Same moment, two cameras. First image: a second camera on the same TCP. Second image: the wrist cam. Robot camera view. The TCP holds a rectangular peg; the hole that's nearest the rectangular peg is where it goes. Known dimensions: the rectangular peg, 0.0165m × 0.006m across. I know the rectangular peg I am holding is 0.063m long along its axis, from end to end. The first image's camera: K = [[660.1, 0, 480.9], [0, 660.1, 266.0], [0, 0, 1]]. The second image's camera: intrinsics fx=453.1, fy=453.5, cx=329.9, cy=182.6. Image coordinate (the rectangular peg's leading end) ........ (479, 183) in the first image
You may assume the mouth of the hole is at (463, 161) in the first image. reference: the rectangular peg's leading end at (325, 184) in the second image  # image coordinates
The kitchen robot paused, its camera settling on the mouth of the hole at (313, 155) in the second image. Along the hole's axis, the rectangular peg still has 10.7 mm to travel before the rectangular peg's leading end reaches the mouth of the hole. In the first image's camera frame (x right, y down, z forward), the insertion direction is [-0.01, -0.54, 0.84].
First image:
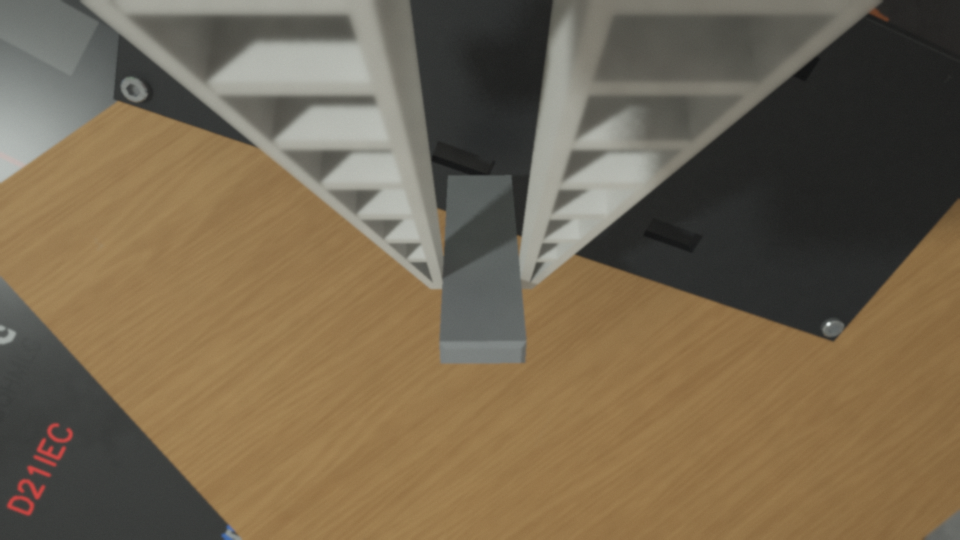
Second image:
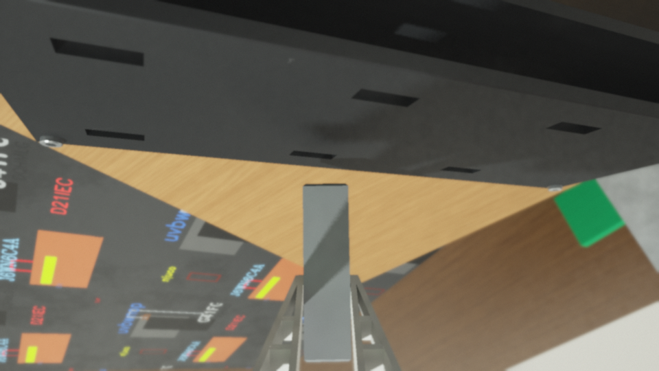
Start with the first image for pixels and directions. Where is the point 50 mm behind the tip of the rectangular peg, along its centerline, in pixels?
(482, 311)
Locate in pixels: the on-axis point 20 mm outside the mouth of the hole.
(461, 193)
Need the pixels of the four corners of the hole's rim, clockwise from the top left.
(437, 140), (495, 161), (487, 181), (430, 161)
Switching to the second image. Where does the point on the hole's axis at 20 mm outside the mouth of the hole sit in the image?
(313, 208)
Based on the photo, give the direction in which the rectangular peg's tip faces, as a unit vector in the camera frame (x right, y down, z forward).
[-0.01, -0.99, 0.12]
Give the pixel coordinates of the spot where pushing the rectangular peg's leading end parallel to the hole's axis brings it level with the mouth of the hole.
(325, 156)
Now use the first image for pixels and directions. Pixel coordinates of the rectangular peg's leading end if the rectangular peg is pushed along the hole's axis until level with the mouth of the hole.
(479, 166)
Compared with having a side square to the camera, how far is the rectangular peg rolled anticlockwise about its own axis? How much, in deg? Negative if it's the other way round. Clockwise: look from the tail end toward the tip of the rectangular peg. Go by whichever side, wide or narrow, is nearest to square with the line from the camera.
-1.0
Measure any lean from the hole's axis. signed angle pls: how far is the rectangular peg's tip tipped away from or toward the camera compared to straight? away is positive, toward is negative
-5.7°
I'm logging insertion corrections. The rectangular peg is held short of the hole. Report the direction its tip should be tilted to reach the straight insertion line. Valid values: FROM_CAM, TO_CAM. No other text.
FROM_CAM
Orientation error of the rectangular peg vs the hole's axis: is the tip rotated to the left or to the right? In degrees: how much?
Left, 0.5°
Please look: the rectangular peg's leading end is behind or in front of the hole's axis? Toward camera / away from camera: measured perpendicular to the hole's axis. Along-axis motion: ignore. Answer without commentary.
Behind
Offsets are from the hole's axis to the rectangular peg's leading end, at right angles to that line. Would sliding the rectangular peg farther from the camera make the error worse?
Yes
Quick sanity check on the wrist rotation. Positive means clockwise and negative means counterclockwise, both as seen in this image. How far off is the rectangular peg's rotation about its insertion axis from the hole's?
-21.2°
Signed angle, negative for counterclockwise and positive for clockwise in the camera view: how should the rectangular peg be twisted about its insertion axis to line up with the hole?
21.2°
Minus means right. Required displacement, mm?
4.6 mm
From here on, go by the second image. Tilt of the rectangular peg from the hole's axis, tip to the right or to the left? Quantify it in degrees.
Left, 0.5°
